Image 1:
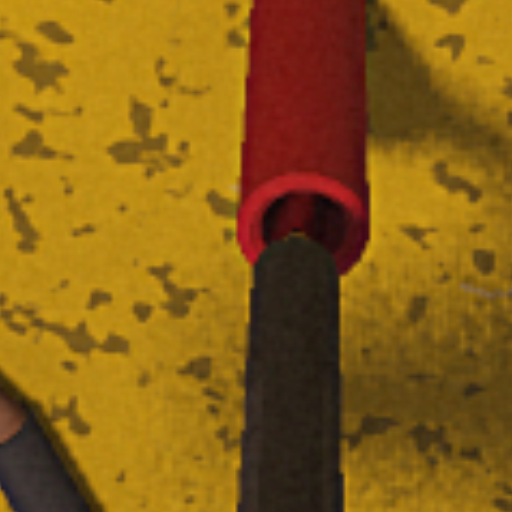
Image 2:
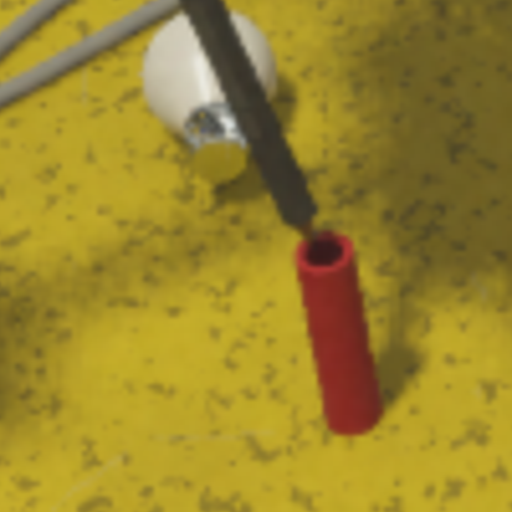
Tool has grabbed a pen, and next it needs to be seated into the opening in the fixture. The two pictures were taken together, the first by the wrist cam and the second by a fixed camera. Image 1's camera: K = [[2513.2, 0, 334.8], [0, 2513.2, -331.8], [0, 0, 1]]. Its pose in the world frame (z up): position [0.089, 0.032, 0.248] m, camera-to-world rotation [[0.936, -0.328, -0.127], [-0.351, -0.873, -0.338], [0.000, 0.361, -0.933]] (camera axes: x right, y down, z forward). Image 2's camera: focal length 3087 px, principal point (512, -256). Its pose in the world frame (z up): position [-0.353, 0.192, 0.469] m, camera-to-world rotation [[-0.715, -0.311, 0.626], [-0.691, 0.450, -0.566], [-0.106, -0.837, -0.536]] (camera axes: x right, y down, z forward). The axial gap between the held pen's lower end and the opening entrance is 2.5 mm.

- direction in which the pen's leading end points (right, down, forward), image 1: [-0.01, -0.18, 0.98]
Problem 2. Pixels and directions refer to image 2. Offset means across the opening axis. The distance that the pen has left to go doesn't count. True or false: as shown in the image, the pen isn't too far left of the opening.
False
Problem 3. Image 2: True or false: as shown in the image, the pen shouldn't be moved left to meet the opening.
True
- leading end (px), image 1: (295, 232)
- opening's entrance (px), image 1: (303, 233)
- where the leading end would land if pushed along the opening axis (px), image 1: (296, 217)
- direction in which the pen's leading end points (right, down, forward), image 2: [0.27, 0.77, 0.58]
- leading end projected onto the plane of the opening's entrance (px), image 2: (316, 255)
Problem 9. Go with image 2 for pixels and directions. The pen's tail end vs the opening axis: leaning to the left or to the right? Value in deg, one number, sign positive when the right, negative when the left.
-10
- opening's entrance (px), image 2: (323, 250)
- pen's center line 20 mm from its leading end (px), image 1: (294, 327)
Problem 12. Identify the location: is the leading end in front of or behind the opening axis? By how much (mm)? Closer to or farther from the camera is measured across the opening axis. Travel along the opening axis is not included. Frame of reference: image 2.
1.1 mm in front
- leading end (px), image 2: (315, 246)
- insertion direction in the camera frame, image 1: [0.00, -0.36, 0.93]
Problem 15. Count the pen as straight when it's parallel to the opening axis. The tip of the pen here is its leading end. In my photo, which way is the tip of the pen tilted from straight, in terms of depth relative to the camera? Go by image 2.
Away from the camera
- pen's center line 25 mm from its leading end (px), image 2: (276, 161)
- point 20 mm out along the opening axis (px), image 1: (300, 365)
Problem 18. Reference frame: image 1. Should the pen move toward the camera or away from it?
away
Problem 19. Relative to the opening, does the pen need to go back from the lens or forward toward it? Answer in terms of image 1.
Back from the lens, 1.8 mm.
